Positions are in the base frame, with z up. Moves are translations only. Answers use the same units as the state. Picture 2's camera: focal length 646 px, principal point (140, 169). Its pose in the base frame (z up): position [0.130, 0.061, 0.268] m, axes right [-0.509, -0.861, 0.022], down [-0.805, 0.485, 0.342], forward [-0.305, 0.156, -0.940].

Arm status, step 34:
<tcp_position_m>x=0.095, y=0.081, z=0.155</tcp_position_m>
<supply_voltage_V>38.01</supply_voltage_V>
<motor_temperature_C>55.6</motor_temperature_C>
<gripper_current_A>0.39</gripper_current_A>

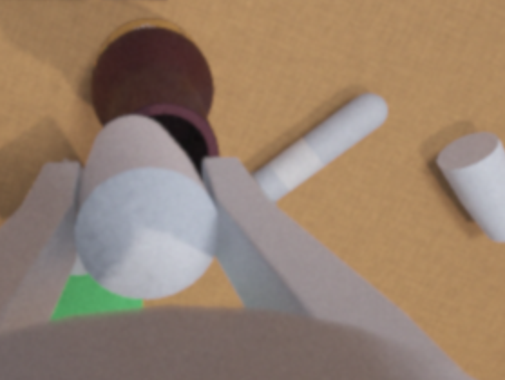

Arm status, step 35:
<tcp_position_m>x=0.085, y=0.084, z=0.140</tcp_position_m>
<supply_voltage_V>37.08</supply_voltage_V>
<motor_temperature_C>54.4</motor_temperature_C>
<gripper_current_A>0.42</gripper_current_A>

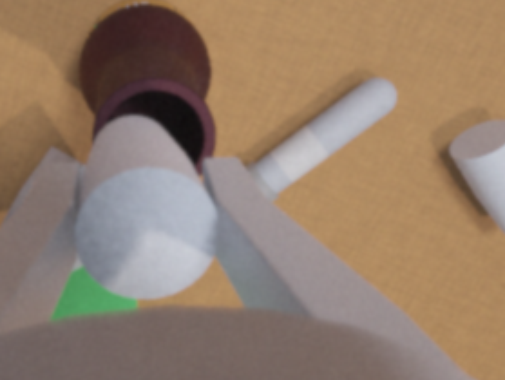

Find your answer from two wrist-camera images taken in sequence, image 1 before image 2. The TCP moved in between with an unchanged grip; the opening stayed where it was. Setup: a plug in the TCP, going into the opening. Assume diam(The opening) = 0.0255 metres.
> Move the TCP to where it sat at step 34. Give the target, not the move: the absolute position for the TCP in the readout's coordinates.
x=0.095, y=0.081, z=0.155

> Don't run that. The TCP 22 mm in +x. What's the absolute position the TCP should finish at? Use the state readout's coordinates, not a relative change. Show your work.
Now at x=0.085, y=0.084, z=0.140
Move by x=0.022, y=0.000, z=0.000
x: 0.085 + 0.022 = 0.107
y: 0.084 + 0.000 = 0.084
z: 0.140 + 0.000 = 0.140
Answer: x=0.107, y=0.084, z=0.140
